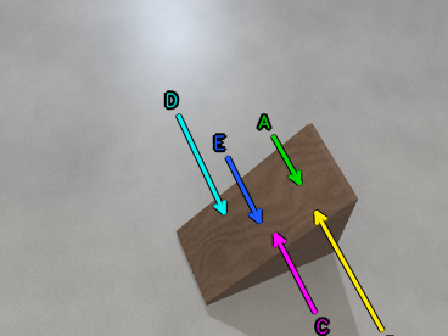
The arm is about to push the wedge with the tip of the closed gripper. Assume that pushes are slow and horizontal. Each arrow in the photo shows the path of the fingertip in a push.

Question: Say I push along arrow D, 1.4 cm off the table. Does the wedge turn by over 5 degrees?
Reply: Yes.
